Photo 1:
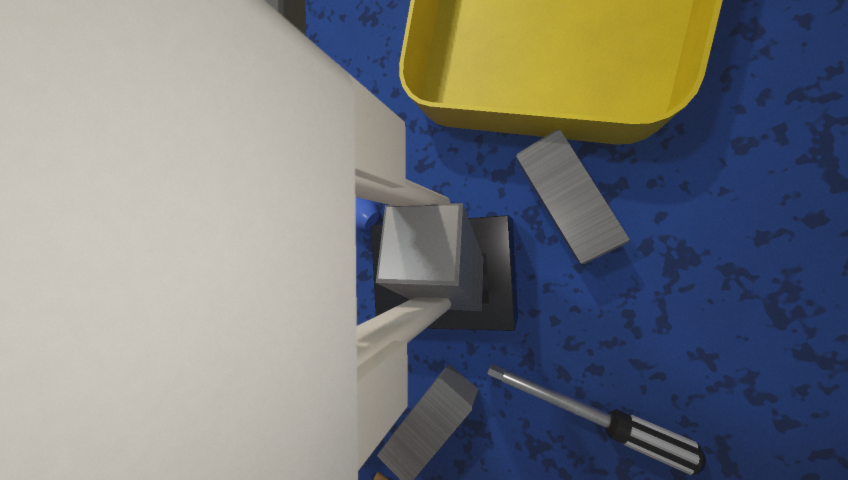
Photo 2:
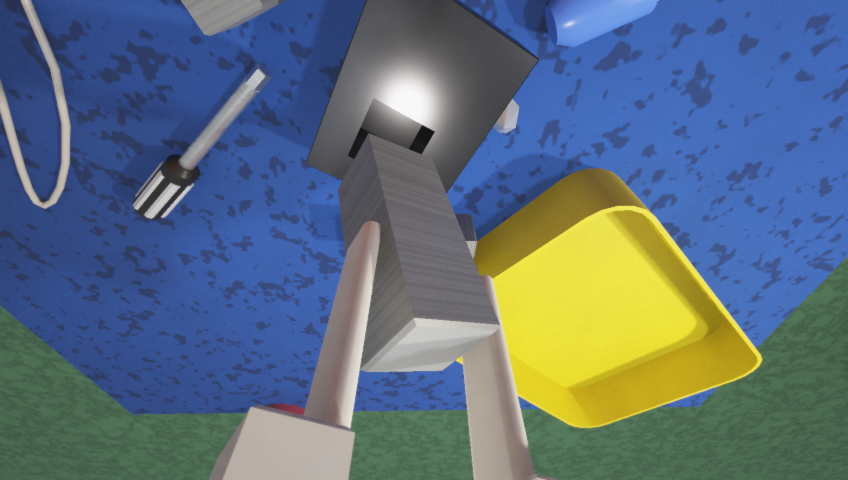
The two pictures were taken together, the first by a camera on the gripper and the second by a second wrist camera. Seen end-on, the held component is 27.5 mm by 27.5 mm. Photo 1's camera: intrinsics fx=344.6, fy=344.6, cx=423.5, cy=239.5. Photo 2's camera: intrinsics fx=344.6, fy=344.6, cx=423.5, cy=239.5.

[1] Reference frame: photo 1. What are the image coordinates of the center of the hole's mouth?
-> [462, 278]
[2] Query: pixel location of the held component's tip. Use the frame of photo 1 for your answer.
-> [456, 283]
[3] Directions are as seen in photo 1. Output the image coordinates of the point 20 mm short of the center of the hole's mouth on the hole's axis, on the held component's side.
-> [455, 282]
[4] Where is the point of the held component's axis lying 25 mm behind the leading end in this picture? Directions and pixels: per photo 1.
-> [447, 273]
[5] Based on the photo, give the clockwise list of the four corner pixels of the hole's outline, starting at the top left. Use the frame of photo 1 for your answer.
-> [437, 254], [486, 252], [488, 303], [440, 303]
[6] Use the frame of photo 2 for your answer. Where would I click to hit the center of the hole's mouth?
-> [390, 144]
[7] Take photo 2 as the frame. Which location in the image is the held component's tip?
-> [384, 172]
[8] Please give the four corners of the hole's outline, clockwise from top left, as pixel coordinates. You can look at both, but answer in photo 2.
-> [373, 97], [435, 131], [404, 183], [347, 155]
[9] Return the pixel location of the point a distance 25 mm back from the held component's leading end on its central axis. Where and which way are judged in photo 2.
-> [396, 217]
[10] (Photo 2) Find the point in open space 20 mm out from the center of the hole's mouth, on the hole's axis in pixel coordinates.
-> [386, 164]
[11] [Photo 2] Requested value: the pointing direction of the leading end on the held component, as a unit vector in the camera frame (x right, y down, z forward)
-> [-0.24, -0.75, 0.61]
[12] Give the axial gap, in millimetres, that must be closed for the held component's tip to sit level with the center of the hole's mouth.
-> 23.7 mm
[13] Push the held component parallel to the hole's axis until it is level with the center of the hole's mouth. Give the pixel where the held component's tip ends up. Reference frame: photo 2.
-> [389, 146]
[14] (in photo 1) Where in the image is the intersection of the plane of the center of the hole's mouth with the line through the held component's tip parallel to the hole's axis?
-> [465, 278]
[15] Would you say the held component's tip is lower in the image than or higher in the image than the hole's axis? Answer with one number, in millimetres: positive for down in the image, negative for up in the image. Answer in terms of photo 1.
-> -0.2
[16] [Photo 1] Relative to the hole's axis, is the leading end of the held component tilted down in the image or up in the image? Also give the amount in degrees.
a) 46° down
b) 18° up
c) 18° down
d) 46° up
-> c
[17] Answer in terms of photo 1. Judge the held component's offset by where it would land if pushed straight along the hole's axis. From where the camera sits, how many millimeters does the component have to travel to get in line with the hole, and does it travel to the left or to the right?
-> 1.5 mm, to the left
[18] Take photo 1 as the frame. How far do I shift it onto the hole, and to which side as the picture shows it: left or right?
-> 1.5 mm to the left
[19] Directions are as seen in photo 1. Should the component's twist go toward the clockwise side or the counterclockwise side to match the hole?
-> counterclockwise
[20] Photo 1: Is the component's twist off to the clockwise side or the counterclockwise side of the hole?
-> clockwise
